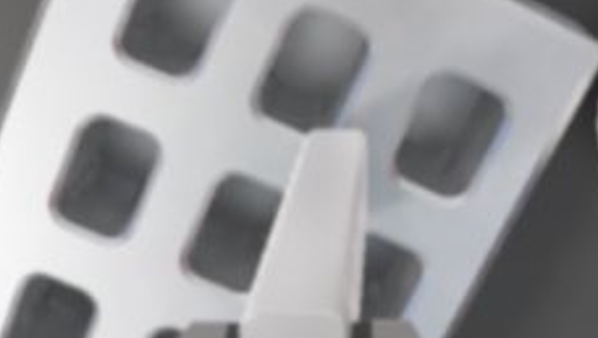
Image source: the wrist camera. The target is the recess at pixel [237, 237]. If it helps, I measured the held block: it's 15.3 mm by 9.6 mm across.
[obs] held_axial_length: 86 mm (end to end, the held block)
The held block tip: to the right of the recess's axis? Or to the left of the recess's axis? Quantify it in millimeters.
12.9 mm right
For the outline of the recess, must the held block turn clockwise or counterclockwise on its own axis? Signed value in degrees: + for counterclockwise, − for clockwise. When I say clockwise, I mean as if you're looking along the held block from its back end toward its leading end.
-25.2
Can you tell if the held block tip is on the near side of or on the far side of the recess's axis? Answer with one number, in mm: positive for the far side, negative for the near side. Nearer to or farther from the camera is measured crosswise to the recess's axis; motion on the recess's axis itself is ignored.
-14.2
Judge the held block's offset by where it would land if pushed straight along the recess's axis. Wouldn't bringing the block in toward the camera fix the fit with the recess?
No
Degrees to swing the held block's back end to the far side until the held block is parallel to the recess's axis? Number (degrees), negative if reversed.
1.2
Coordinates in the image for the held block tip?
[336, 176]
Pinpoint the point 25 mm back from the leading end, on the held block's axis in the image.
[328, 217]
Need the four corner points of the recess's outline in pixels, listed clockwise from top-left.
[223, 170], [298, 203], [252, 303], [179, 271]
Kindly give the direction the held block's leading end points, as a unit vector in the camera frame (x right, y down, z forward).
[0.00, -0.44, 0.90]
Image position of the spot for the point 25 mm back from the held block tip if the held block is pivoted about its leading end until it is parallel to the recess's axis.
[331, 222]
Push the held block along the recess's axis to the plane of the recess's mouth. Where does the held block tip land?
[336, 174]
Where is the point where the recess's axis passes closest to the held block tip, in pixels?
[237, 240]
